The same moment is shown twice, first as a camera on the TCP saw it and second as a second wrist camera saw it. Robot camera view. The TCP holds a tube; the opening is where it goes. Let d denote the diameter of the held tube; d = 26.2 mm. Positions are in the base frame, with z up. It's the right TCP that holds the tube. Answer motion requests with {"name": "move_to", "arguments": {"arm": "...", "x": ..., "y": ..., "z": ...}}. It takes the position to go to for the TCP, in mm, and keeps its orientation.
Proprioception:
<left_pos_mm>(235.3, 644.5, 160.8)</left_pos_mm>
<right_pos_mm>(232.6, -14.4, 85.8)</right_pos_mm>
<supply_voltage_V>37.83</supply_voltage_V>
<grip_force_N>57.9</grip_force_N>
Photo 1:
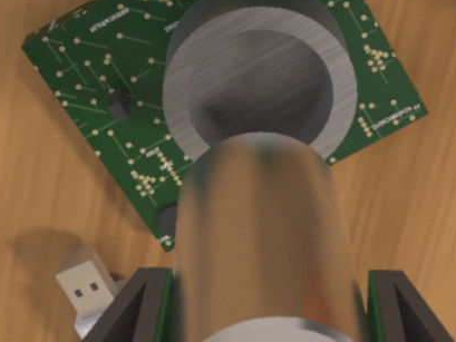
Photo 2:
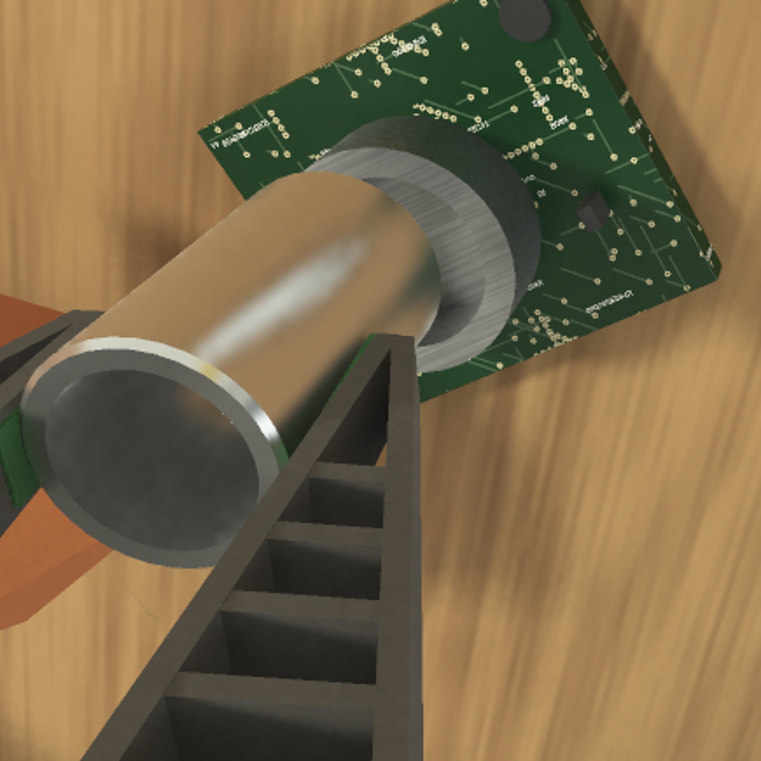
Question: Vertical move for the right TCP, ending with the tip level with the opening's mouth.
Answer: {"name": "move_to", "arguments": {"arm": "right", "x": 232.6, "y": -14.4, "z": 64.4}}
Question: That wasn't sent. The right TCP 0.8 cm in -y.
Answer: {"name": "move_to", "arguments": {"arm": "right", "x": 232.6, "y": -22.4, "z": 85.8}}
